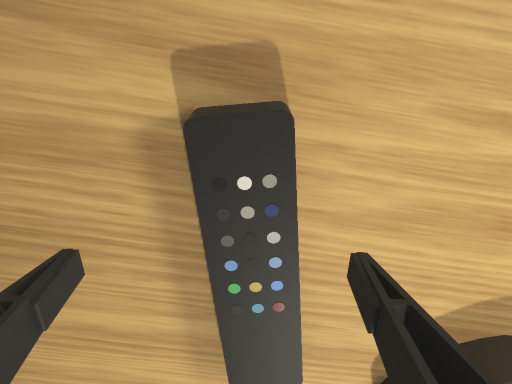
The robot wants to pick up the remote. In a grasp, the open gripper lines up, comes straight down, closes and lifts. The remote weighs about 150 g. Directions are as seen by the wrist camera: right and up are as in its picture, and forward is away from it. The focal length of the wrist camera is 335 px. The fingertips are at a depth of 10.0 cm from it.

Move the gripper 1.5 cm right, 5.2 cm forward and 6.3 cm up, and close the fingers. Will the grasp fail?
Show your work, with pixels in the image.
Open fingertips: (175, 97) and (349, 100)
Their height above the table: 1.0 cm
Way in: clear.
The fingers overlap it by 0.9 cm from their tips.
They only catch its edge, so the first finger pushes it aside.
Answer: Yes.
